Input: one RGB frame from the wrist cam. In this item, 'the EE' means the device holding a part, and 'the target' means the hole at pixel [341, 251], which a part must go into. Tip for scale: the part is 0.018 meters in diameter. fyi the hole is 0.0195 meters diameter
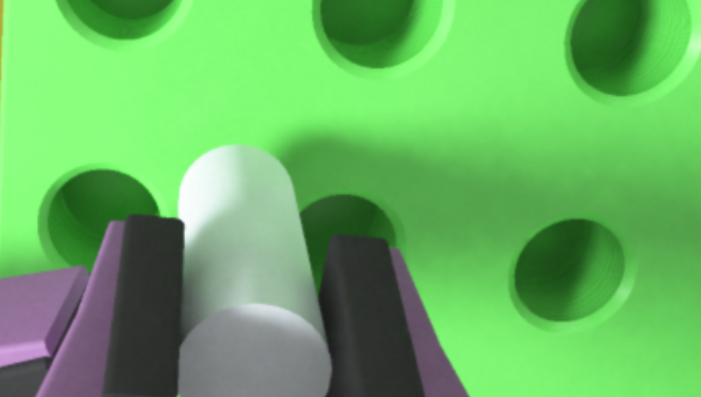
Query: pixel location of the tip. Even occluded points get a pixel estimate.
x=236, y=196
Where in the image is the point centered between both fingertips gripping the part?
x=246, y=302
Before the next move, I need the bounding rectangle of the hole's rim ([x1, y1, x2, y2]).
[285, 196, 398, 303]
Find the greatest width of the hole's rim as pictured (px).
114
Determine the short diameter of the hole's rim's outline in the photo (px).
105
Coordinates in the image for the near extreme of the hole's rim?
x=328, y=199
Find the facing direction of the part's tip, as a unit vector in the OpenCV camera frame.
[-0.02, -0.47, 0.88]
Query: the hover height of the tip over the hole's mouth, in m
0.0105
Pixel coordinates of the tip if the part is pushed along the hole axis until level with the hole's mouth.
x=233, y=178
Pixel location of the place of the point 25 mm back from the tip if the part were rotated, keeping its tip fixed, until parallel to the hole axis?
x=243, y=251
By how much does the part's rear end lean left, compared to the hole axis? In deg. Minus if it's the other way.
2
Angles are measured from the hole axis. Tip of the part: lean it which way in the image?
Left
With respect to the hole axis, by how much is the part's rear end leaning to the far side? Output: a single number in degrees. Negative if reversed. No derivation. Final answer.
5
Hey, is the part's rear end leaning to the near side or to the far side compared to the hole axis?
Far side
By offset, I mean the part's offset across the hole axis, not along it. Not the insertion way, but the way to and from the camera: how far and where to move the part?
17.7 mm farther from the camera
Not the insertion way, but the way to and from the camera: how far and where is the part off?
17.7 mm too close to the camera
